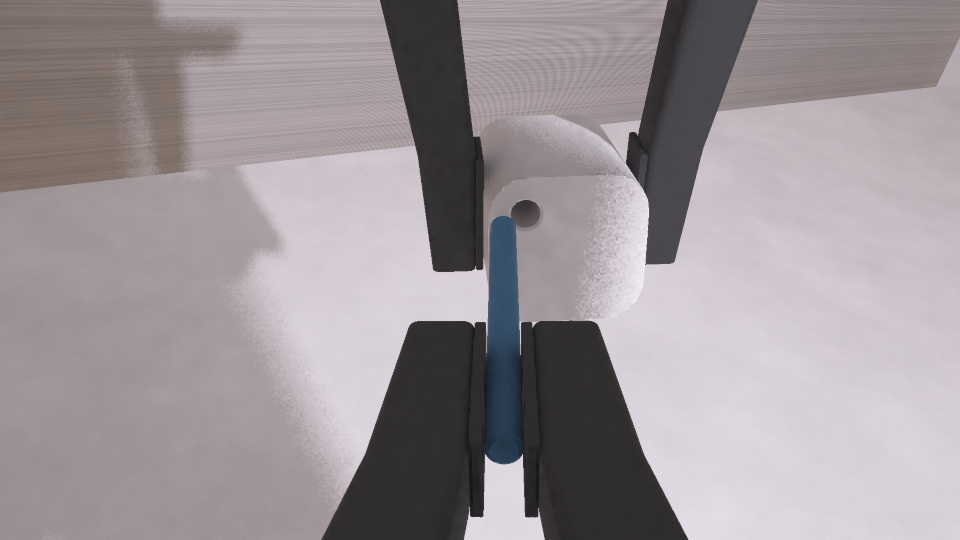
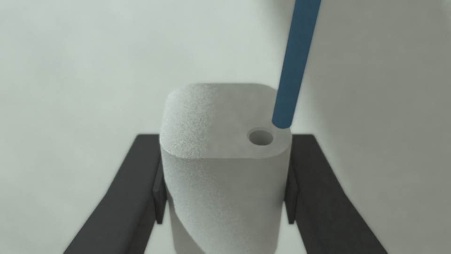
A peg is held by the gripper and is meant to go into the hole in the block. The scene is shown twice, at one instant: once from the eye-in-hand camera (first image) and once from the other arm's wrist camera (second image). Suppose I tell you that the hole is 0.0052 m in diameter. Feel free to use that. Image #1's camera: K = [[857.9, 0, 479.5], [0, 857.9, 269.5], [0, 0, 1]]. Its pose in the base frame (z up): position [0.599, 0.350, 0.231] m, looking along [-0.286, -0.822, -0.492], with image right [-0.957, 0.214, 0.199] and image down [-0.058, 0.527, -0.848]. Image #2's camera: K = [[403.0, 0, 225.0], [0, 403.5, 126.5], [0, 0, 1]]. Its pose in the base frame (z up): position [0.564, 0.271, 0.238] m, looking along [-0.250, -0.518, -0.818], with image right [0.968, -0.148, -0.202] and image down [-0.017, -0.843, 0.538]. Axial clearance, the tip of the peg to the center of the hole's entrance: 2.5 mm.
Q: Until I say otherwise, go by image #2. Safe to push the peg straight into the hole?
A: No. Swing the peg's tail end 5° left, pivoting on its leading end. Move the peg 0.0040 m left and 0.0015 m toward the camera. Then slide it straight in.
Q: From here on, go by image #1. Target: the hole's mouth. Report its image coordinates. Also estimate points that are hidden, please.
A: (525, 215)
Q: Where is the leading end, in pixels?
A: (503, 226)
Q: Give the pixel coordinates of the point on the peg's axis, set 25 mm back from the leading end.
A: (503, 295)
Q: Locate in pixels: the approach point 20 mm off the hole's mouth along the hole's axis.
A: (540, 264)
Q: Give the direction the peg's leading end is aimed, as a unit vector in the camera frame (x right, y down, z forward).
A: [0.02, -0.45, 0.89]
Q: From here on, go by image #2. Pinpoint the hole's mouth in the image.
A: (261, 136)
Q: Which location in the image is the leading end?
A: (281, 124)
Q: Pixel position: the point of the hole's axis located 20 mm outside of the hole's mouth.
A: (267, 51)
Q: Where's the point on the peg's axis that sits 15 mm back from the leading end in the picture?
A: (295, 61)
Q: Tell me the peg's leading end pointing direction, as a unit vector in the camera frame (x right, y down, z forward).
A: [-0.09, 0.79, 0.61]
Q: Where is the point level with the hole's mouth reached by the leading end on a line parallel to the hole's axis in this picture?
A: (280, 133)
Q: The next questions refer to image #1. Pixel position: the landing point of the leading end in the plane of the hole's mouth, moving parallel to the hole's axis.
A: (501, 220)
